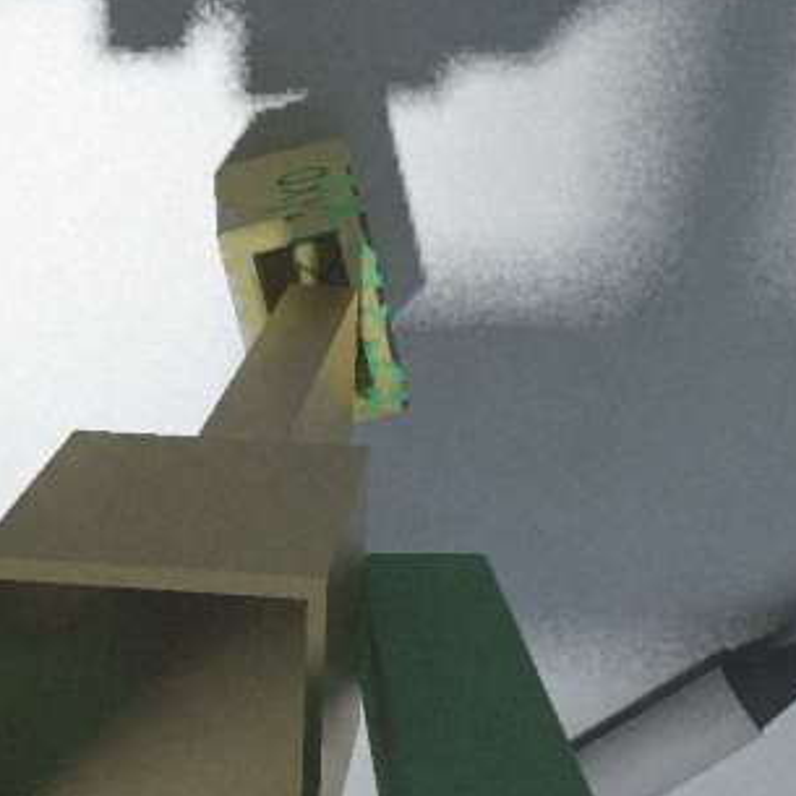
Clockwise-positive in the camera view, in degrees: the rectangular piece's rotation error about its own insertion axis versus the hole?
14°
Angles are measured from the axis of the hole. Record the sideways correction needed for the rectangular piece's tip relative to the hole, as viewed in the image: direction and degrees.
Left, 9°
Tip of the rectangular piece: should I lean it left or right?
Left.
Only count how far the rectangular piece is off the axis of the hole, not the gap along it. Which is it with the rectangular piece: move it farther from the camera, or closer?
Move it closer to the camera, 2 mm.
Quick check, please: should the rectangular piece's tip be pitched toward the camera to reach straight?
Yes
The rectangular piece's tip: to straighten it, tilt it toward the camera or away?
Toward, by 7°.
